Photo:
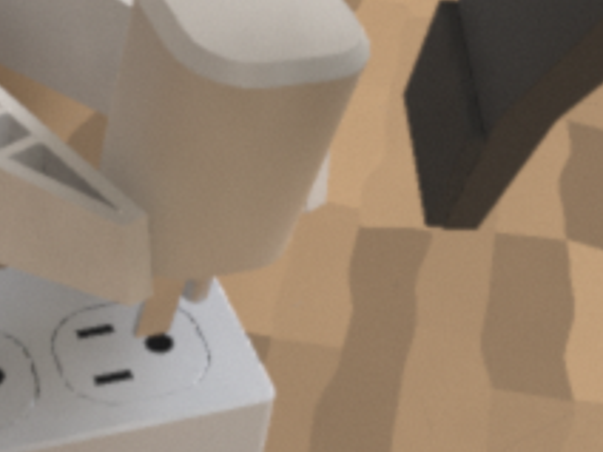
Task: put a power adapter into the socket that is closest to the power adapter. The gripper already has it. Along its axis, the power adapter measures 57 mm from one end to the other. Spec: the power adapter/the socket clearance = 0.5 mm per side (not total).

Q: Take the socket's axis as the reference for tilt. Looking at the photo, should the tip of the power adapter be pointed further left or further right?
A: It should be pointed further right.

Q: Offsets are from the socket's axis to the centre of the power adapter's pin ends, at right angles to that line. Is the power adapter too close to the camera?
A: Yes.

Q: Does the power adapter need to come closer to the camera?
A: No.

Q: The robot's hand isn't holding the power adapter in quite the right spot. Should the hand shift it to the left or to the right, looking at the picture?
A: It should shift it to the left.

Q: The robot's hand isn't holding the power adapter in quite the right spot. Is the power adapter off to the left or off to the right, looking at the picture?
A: It's off to the right.

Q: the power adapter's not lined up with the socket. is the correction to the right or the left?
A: to the left

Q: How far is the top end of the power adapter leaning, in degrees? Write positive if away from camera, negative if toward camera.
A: -4.3°

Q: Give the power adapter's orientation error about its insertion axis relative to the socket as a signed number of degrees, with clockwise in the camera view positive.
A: -5.4°
